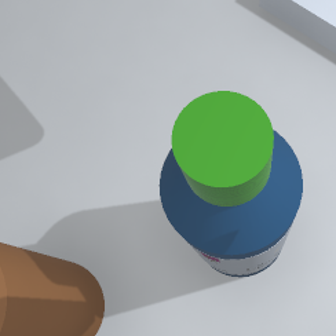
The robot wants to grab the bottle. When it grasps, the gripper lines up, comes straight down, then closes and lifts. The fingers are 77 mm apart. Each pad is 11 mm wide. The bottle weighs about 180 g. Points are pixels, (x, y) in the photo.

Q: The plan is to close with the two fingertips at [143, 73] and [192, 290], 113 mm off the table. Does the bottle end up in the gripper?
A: No
